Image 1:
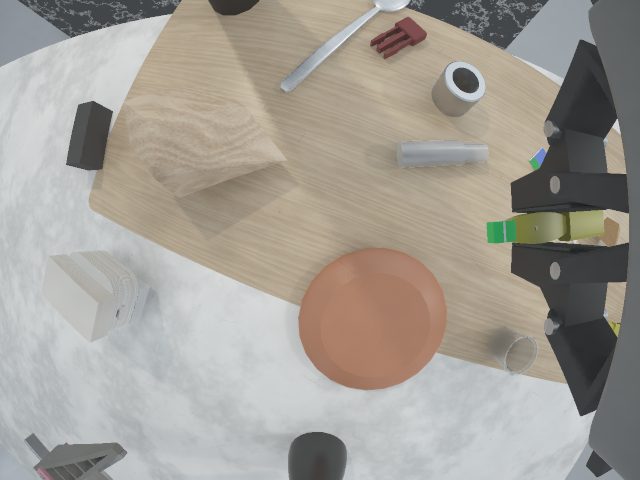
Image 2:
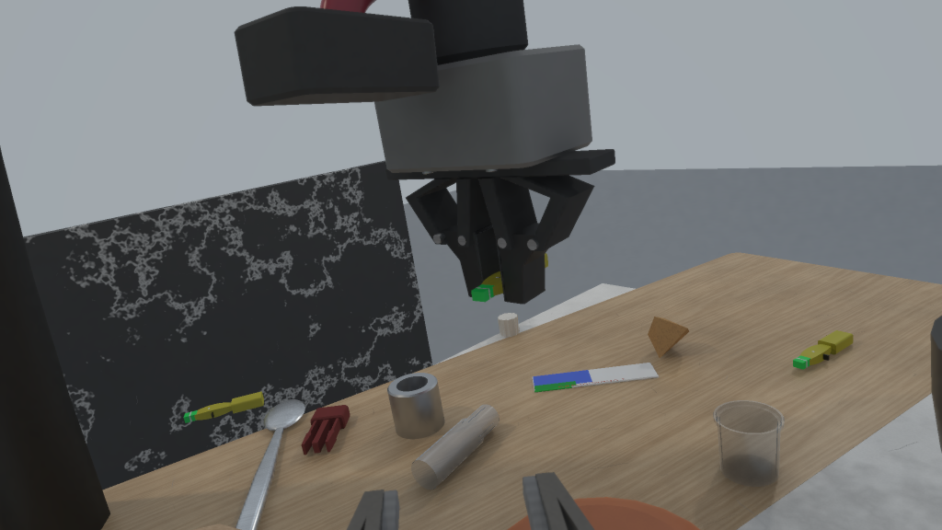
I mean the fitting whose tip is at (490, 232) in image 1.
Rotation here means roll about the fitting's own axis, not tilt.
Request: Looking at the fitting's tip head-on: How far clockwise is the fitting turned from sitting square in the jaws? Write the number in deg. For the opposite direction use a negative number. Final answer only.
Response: 0
